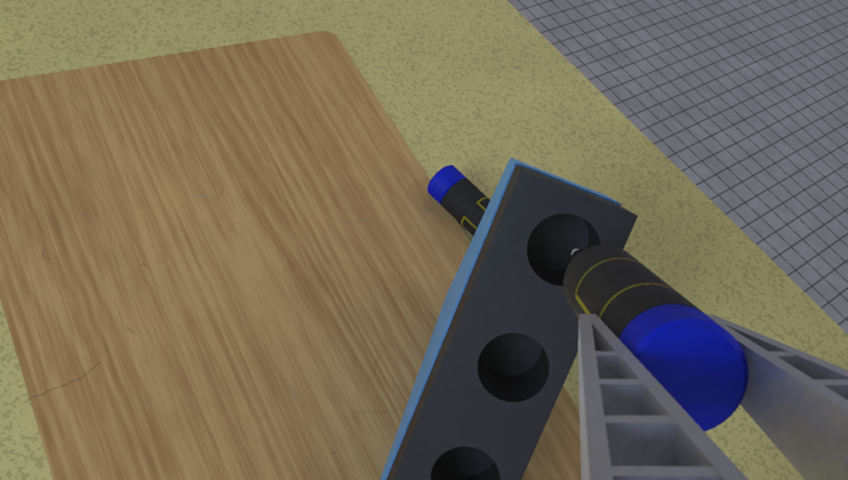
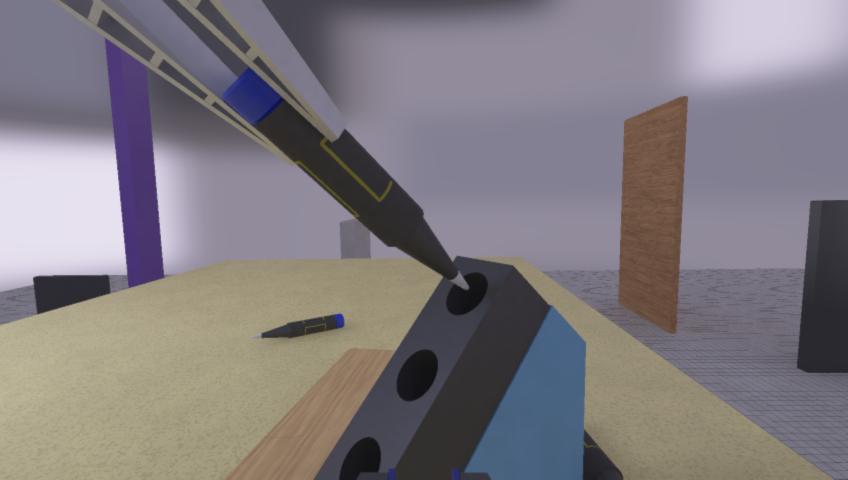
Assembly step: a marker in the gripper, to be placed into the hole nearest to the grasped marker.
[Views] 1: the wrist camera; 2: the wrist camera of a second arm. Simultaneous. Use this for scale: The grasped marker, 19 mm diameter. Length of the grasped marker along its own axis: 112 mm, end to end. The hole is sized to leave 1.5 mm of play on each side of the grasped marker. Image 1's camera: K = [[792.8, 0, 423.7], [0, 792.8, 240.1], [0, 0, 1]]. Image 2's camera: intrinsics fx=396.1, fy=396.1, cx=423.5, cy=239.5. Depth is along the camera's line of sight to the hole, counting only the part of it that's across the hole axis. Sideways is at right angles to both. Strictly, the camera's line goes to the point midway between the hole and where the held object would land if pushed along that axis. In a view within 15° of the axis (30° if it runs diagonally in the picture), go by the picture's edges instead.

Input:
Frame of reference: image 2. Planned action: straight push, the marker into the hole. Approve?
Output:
No. Swing the marker's rear end 2° away from the camera, pivoting on its leading end. Move the marker 1.8 mm down in the image and 2.3 mm away from the camera. Then slide it straight in.
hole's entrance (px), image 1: (563, 249)
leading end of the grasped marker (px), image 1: (575, 252)
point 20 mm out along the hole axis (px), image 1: (571, 261)
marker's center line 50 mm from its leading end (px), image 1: (609, 290)
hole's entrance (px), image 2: (466, 293)
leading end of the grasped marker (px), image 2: (467, 288)
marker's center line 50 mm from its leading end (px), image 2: (389, 213)
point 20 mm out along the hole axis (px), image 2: (437, 266)
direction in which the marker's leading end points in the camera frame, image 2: [0.61, 0.60, 0.52]
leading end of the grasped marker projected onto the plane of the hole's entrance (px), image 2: (471, 292)
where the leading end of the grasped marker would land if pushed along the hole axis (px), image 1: (573, 250)

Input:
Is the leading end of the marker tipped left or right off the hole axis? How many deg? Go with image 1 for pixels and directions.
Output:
left, 2°

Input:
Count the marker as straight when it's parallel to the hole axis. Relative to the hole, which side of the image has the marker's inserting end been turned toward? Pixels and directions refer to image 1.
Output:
Left

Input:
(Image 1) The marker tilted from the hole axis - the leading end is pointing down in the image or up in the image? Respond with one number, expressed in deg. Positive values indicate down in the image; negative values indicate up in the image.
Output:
-1
